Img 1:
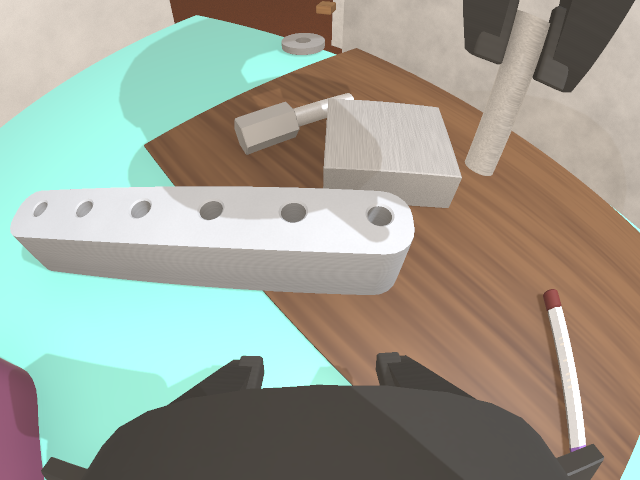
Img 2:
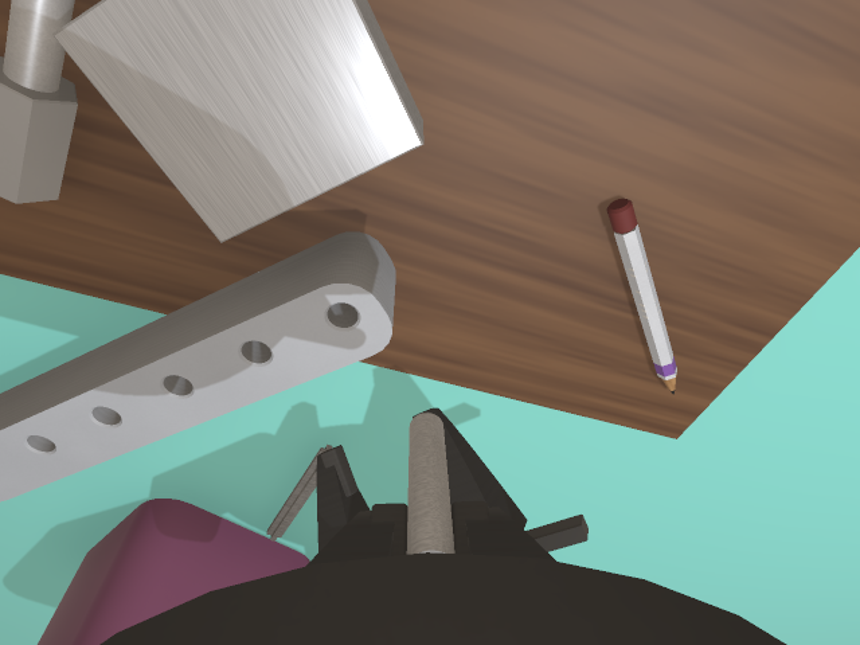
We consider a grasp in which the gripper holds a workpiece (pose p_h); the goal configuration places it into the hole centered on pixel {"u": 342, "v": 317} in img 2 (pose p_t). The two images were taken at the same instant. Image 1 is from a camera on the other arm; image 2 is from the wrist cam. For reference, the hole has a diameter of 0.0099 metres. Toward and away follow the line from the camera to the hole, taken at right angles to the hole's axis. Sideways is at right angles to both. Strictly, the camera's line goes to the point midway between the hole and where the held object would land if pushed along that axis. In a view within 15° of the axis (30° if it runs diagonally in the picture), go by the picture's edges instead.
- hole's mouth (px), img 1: (380,214)
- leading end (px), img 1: (478,167)
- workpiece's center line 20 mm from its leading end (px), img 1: (504,103)
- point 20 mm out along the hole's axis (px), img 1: (388,178)
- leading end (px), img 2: (426,427)
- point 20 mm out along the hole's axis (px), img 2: (334,358)
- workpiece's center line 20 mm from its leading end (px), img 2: (428,478)
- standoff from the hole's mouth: 42.8 mm
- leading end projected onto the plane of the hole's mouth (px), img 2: (424,327)
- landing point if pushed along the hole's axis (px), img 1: (438,249)
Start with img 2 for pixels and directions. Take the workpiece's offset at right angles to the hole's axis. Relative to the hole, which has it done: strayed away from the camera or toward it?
away
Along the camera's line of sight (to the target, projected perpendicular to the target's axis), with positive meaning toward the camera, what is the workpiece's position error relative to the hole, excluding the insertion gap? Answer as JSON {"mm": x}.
{"mm": -1.2}
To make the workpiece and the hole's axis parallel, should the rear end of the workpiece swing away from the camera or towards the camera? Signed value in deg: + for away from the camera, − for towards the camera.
15.0
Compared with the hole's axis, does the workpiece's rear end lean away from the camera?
no
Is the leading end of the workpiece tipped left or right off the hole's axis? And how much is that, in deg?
1.5° right
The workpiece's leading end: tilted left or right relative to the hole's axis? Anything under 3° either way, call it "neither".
neither
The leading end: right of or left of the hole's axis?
right
